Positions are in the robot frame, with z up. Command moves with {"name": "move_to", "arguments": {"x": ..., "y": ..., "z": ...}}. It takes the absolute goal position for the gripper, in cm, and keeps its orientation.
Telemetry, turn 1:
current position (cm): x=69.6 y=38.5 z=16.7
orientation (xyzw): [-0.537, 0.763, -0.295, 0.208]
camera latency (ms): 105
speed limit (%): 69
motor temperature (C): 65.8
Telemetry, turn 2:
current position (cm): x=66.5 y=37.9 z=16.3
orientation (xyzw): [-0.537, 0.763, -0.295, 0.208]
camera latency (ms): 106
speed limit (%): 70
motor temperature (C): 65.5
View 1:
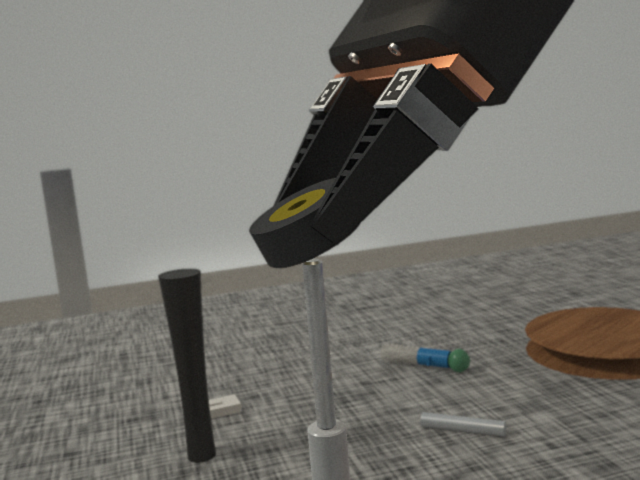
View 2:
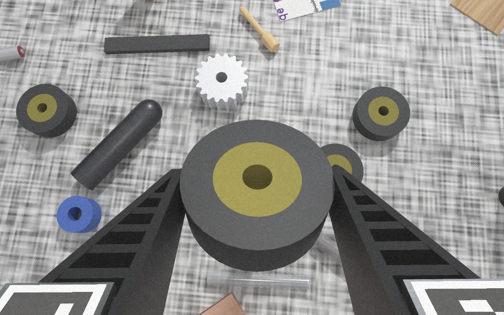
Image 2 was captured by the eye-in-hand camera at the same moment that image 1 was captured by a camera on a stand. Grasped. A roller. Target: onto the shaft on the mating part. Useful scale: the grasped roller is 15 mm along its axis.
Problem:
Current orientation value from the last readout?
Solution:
[-0.537, 0.763, -0.295, 0.208]
